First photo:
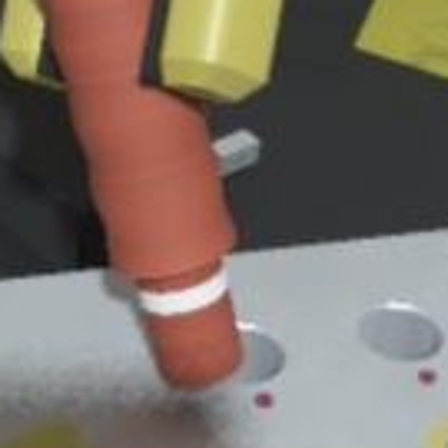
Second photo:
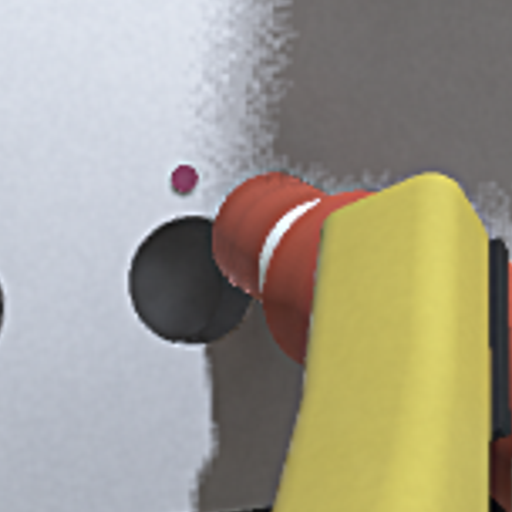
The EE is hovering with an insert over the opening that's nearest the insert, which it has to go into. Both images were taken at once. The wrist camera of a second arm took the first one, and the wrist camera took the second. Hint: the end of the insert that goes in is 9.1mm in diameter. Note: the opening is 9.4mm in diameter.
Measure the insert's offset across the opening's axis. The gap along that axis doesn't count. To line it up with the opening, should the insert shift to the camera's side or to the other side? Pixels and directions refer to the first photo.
the other side

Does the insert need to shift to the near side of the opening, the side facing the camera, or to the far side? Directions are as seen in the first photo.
far

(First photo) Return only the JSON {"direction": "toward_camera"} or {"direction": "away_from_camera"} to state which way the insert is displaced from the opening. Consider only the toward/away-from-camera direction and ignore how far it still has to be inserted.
{"direction": "toward_camera"}

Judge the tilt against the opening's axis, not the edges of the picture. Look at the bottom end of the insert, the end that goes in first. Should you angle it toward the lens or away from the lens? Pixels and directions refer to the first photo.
away

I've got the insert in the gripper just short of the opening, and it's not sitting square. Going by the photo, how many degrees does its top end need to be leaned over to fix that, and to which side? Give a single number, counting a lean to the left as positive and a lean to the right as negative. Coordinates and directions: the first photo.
-19°

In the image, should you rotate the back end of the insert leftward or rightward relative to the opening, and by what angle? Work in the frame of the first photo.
Rightward, 19°

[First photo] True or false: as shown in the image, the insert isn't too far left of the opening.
False

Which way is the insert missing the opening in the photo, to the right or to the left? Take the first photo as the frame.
It's missing it to the left.

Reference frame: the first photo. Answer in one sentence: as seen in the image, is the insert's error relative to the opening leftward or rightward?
Its error is leftward.
